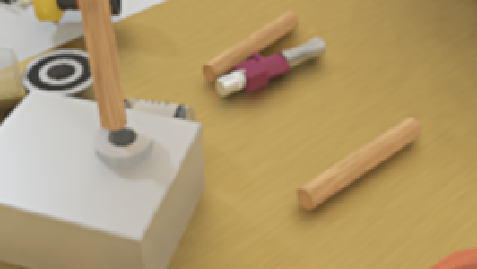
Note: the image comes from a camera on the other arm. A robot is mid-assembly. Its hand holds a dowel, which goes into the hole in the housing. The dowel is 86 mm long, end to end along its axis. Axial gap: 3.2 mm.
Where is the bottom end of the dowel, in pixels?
(113, 123)

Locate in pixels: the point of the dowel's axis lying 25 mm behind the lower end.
(105, 72)

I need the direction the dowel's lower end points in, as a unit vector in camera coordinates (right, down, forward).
[0.05, 0.81, 0.59]

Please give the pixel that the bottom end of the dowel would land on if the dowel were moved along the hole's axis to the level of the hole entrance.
(114, 128)

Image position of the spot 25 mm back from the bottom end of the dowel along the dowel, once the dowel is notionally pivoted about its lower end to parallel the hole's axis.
(105, 77)

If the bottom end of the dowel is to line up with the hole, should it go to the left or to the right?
Right

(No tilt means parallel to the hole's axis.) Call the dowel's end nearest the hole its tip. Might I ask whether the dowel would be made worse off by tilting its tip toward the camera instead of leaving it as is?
Yes

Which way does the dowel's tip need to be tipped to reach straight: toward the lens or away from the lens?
Away from the lens, by 11°.

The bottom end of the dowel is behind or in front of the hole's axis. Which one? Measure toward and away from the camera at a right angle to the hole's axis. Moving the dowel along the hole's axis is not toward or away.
Behind

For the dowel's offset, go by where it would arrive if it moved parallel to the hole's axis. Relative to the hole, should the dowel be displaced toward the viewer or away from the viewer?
Toward the viewer

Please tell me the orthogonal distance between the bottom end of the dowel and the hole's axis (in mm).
7.2

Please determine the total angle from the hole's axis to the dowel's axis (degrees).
11
